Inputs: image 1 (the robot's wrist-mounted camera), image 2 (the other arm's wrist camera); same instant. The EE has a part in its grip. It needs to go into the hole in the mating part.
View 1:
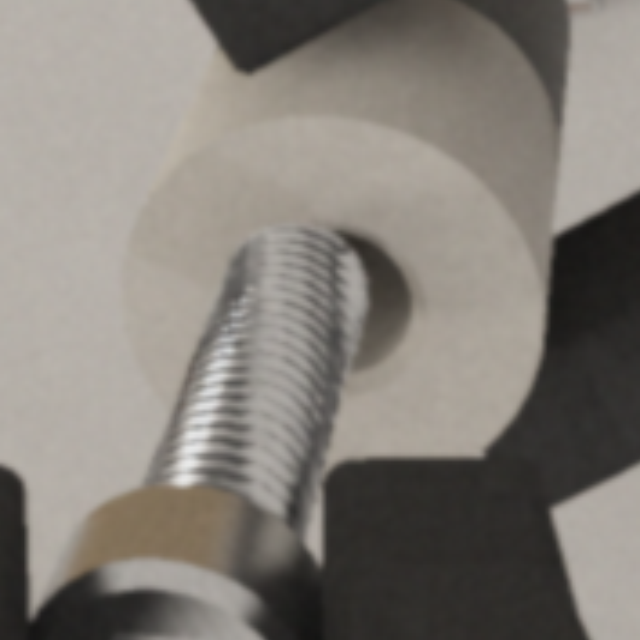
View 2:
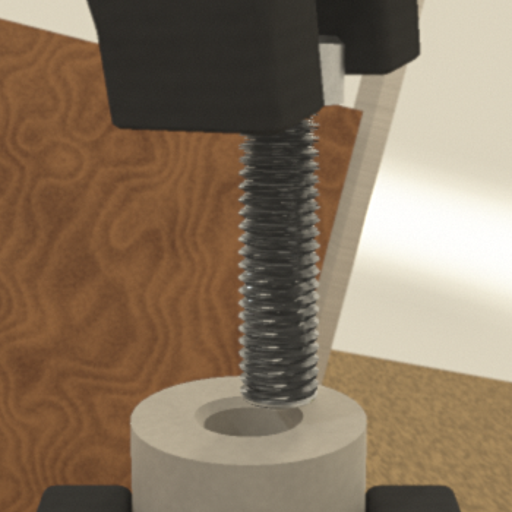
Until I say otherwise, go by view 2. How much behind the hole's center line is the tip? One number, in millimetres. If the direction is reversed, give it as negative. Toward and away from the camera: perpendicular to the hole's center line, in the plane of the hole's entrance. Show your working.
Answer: View 2: tip at (279, 396), hole at (248, 415)
View 1: tip at (297, 283), hole at (328, 310)
Let g be the gap along the axis, d the offset away from view 2's camera, and s the offset to the right in view 2
s ≈ 3.0 mm
In view 2 it looks 1.9 mm out along the axis: 0.93 g + 0.37 d - 0.01 s = 1.9
In view 1 it looks -2.0 mm across the axis (right is positive): -0.72 d - 0.7 s = -2.0
Solving: g = 2.1 mm, d = -0.1 mm
Answer: -0.1

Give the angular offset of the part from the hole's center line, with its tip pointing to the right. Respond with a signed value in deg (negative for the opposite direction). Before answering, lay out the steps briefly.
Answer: Tip at (279, 396)
20 mm back along its center line: (279, 197)
If it were straight, that would be at (280, 198)
The difference has a component of 1.2 px to the left
At about 10.38 px/mm, that's 1.2 / 10.38 = 0.1 mm
Its back end leans asin(0.1 / 20) = 0° that way
Answer: 0

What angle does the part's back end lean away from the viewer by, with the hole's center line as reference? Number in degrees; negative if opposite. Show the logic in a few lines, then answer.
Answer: Tip at (279, 396)
20 mm back along its center line: (279, 197)
If it were straight, that would be at (280, 198)
The difference has a component of 0.5 px away from the viewer
At about 1.58 px/mm, that's 0.5 / 1.58 = 0.3 mm
Its back end leans asin(0.3 / 20) = 1° that way, so its tip points toward the viewer
Answer: 1
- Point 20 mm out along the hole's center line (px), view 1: (273, 512)
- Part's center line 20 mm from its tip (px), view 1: (231, 489)
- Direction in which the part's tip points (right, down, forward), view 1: [0.20, -0.33, 0.92]
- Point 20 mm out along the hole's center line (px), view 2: (248, 219)
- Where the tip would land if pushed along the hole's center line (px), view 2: (279, 415)
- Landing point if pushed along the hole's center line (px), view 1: (303, 265)

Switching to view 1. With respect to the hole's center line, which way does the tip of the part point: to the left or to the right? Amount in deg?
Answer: 0°

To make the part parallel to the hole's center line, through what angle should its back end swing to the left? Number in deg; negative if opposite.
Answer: 0
